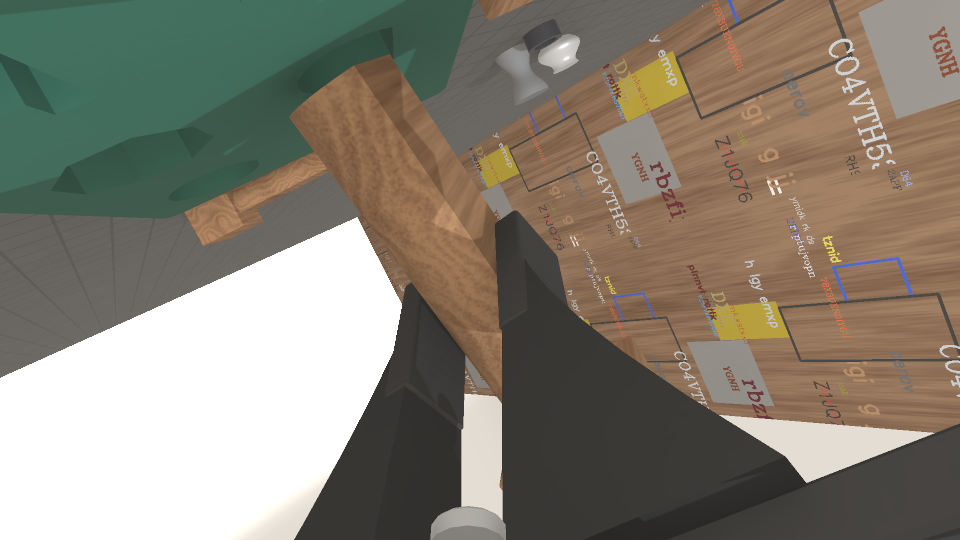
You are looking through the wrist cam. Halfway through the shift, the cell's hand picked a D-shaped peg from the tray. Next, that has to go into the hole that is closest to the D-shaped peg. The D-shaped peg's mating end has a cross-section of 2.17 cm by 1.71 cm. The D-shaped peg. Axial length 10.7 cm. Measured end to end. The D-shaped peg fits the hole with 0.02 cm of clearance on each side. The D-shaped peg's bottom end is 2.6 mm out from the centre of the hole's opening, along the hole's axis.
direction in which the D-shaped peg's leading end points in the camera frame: [-0.54, -0.79, -0.30]
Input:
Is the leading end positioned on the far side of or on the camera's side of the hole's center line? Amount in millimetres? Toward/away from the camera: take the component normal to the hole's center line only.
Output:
2.8 mm to the camera's side
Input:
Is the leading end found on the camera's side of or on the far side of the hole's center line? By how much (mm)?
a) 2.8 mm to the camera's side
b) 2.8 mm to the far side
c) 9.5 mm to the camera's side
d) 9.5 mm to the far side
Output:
a
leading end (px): [344, 80]
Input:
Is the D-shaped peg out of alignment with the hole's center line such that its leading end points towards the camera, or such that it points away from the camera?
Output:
towards
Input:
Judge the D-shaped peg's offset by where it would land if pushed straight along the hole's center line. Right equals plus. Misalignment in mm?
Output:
-3.5 mm
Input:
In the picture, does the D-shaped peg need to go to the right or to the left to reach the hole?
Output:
It needs to go to the right.
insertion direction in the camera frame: [-0.43, -0.89, -0.13]
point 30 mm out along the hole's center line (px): [437, 222]
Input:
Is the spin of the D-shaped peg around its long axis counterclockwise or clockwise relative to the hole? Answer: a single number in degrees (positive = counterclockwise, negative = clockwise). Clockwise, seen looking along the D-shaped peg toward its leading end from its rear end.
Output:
25
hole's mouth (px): [358, 61]
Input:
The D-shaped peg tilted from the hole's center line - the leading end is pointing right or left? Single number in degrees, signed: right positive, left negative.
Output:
-9
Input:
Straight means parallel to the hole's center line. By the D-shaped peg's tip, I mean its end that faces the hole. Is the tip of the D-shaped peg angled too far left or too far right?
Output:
Too far left
